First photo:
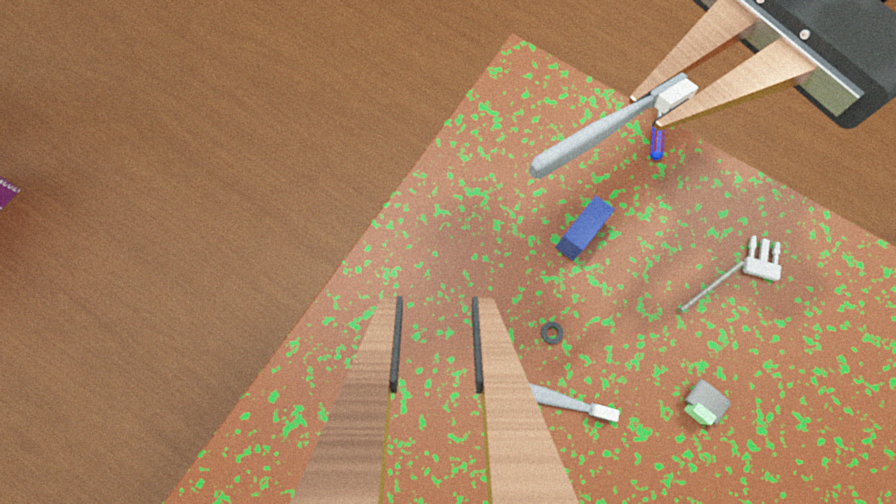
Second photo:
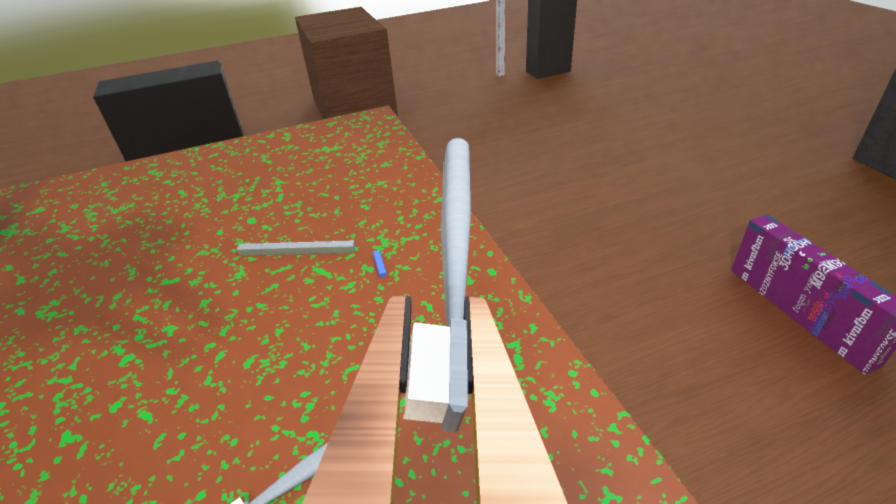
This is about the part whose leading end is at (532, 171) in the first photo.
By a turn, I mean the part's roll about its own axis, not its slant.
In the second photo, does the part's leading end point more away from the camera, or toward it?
Away
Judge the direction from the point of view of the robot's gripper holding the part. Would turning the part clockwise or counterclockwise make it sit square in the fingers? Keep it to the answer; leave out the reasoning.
Counterclockwise
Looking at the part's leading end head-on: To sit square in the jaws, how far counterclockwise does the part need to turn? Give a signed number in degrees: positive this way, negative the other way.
-9
